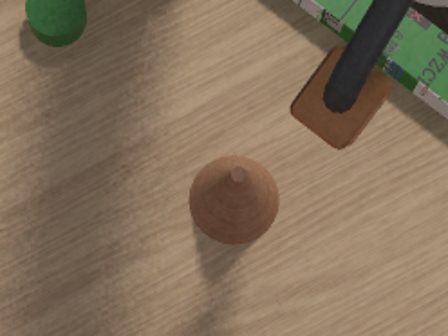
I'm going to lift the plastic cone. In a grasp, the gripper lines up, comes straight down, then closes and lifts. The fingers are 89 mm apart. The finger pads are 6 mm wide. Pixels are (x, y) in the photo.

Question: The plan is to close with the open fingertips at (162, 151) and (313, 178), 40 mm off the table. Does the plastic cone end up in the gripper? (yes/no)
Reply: no
